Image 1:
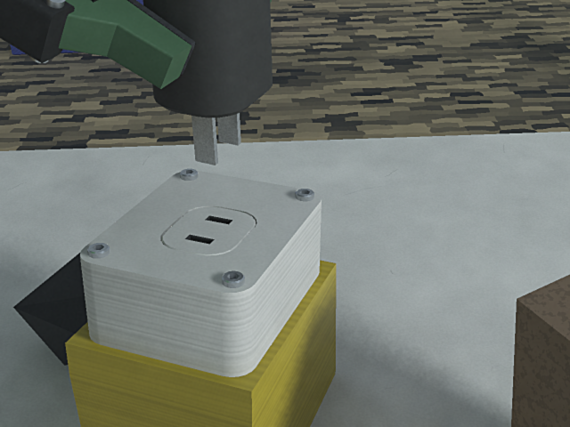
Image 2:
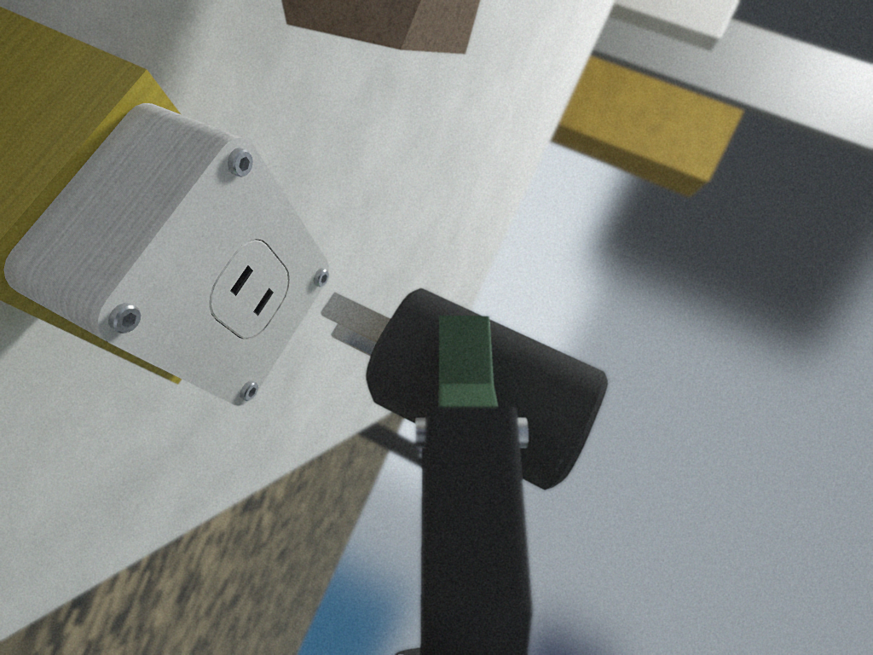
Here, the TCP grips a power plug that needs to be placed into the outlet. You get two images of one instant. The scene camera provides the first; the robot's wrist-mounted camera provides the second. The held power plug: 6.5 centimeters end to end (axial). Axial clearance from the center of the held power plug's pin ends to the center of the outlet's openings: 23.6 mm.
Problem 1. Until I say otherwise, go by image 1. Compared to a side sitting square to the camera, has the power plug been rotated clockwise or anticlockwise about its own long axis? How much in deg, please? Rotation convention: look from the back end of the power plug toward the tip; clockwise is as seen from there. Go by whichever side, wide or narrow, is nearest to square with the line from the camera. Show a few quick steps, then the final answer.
Across its tip, its midline runs from (208, 150) to (228, 155)
Square to the camera, that would run from (207, 153) to (230, 152)
So it's rolled about 32° clockwise
Answer: clockwise, 32 deg
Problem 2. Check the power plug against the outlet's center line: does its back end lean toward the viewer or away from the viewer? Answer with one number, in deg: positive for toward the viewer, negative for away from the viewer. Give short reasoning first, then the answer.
Tip at (218, 153)
30 mm back along its center line: (211, 49)
If it were straight, that would be at (215, 46)
The difference has a component of 2.5 px toward the viewer
At about 1.08 px/mm, that's 2.5 / 1.08 = 2.3 mm
Its back end leans asin(2.3 / 30) = 4° that way, so its tip points away from the viewer
Answer: 4
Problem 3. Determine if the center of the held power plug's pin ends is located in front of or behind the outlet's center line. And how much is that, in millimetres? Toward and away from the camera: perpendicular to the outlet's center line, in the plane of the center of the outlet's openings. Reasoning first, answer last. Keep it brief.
Image 1: tip at (218, 153), outlet at (209, 229)
Image 2: tip at (332, 314), outlet at (253, 291)
Let g be the gap along the axis, d the offset away from image 1's camera, and s the offset to the right in image 1
s ≈ 3.3 mm
In image 1 it looks 21.0 mm out along the axis: 0.88 g + 0.47 d = 21.0
In image 2 it looks 18.8 mm out along the axis: 0.82 g - 0.55 d - 0.14 s = 18.8
Solving: g = 23.7 mm, d = 0.3 mm
Answer: behind, 0.3 mm
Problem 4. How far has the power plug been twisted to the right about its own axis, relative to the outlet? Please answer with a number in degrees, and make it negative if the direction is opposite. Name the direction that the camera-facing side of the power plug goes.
-5
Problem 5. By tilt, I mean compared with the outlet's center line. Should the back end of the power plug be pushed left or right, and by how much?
Right, 2°
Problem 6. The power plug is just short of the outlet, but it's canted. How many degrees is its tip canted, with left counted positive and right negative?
-2°
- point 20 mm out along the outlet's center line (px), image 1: (207, 165)
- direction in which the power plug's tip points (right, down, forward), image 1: [0.02, 0.85, 0.53]
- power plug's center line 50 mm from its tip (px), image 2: (517, 405)
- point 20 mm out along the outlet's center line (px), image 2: (316, 321)
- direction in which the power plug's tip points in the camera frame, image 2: [-0.89, -0.42, 0.18]
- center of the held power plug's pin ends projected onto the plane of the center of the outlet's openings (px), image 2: (256, 279)
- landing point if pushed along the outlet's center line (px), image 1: (220, 228)
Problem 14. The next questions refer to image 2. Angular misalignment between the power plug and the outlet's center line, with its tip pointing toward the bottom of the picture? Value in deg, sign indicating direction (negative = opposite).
-1
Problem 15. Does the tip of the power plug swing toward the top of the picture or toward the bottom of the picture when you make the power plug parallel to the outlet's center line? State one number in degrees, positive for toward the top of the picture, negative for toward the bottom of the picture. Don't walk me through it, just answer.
-1
